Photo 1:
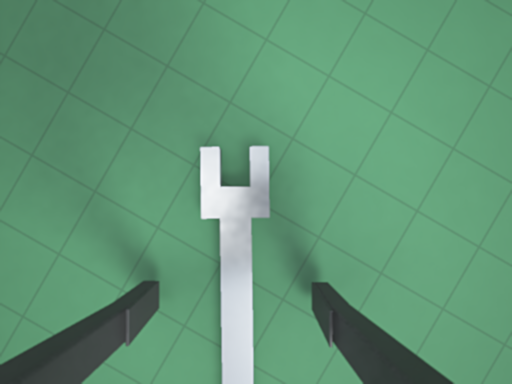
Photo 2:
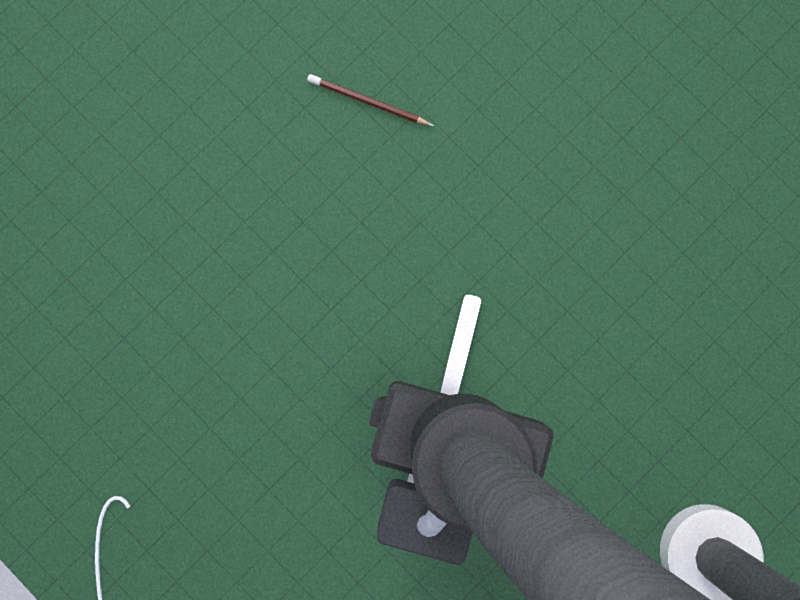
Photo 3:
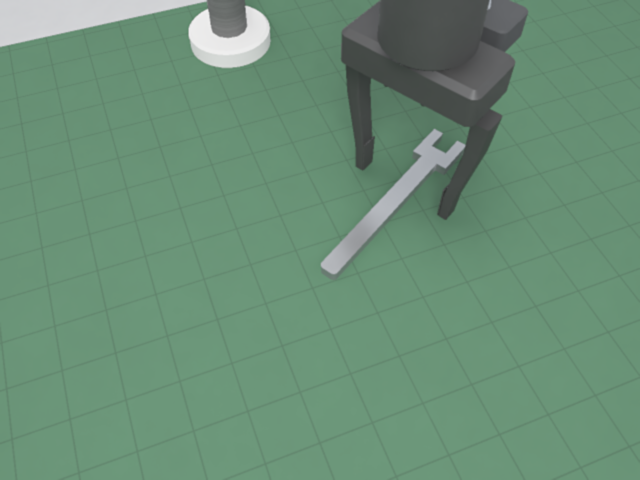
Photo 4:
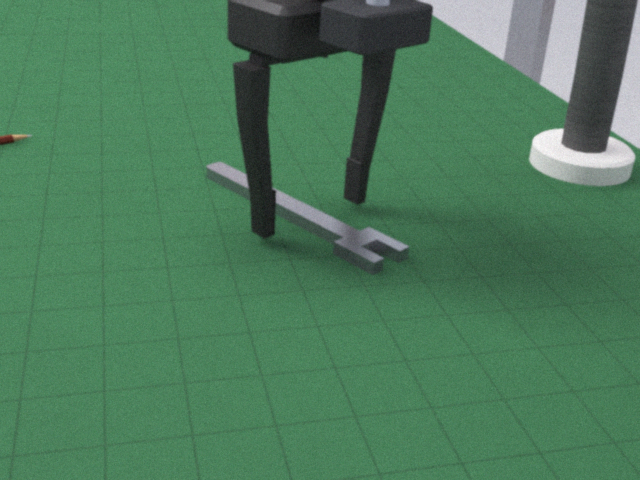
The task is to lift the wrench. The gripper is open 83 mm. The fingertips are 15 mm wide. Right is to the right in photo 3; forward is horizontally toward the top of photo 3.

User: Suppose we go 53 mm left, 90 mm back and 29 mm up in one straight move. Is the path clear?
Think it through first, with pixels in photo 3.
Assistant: Path of the gripper's tip: (403, 187) to (350, 249)
Height above the table: 7 mm to 36 mm
Nothing is in the way.
Answer: Yes.
